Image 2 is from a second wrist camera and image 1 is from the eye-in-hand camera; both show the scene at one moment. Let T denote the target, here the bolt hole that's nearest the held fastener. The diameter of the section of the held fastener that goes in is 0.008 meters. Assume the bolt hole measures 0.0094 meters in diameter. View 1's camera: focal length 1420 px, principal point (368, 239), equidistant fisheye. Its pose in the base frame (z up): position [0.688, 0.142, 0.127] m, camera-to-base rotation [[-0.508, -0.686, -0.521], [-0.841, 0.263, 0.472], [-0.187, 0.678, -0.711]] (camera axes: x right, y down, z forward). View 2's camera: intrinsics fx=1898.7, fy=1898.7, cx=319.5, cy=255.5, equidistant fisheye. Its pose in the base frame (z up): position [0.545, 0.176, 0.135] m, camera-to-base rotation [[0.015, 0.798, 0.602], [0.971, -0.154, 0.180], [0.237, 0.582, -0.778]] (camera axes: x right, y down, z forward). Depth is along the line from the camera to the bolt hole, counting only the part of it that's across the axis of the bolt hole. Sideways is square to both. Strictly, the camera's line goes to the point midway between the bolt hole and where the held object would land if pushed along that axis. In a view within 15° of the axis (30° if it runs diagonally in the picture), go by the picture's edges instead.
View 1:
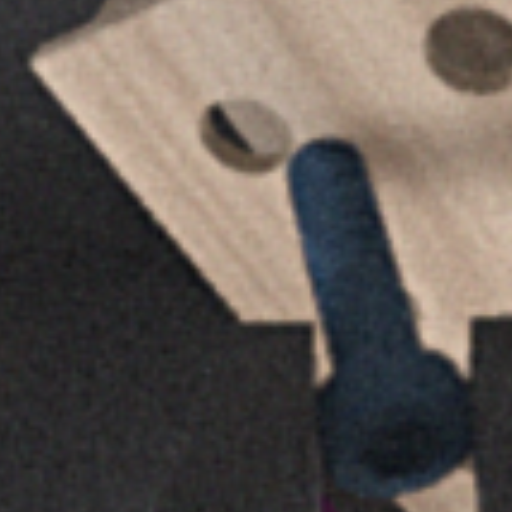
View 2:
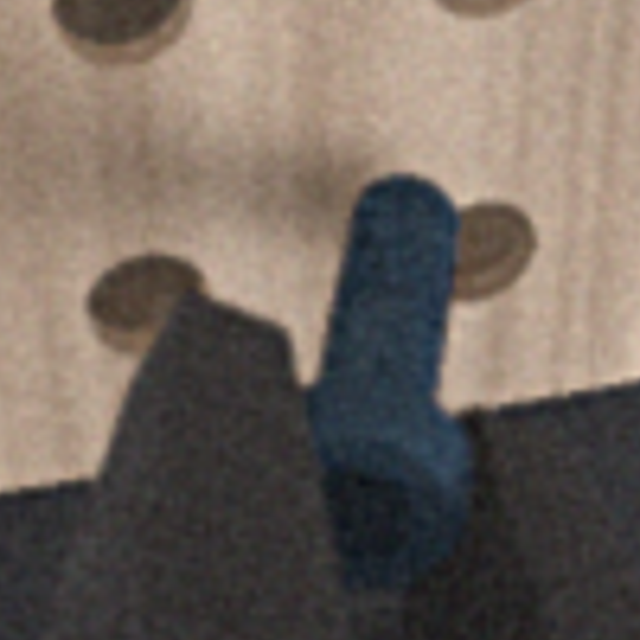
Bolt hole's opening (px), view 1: (245, 136)
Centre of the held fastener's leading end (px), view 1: (324, 168)
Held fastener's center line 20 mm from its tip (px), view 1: (364, 312)
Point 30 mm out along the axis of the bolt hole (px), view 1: (153, 371)
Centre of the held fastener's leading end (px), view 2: (405, 219)
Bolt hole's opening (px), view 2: (477, 253)
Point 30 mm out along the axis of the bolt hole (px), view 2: (618, 529)
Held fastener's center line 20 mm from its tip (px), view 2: (380, 367)
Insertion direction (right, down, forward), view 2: [-0.24, -0.58, 0.78]
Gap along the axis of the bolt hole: 0.0015 m
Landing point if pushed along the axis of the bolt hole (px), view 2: (400, 207)
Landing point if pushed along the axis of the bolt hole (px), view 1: (328, 158)
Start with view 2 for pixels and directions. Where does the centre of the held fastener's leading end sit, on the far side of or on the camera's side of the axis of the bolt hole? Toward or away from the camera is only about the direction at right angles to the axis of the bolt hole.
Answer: Camera's side
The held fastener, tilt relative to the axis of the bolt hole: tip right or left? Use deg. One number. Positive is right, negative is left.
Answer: 15
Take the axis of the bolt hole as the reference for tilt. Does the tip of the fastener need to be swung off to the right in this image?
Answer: No.
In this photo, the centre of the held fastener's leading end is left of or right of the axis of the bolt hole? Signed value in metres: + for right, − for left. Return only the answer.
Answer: -0.0036
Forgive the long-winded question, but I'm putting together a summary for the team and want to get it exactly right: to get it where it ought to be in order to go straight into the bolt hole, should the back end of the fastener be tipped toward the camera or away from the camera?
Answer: Away
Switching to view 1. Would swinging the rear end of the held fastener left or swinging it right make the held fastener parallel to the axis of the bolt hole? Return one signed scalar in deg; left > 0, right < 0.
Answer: 20
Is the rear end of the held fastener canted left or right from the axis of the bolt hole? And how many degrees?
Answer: 20° right
